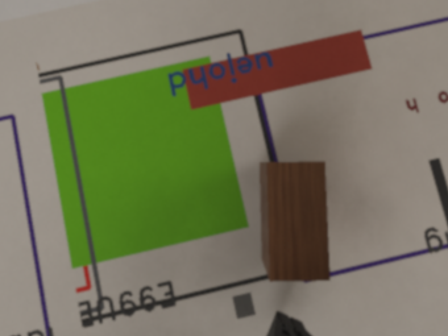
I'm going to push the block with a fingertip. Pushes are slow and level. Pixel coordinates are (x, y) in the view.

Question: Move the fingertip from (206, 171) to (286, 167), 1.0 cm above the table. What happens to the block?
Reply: It slides, and turns clockwise by about 45° (seen from above).

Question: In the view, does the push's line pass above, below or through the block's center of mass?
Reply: Above it

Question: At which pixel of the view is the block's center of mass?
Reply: (290, 214)

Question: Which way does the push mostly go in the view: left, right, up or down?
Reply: right
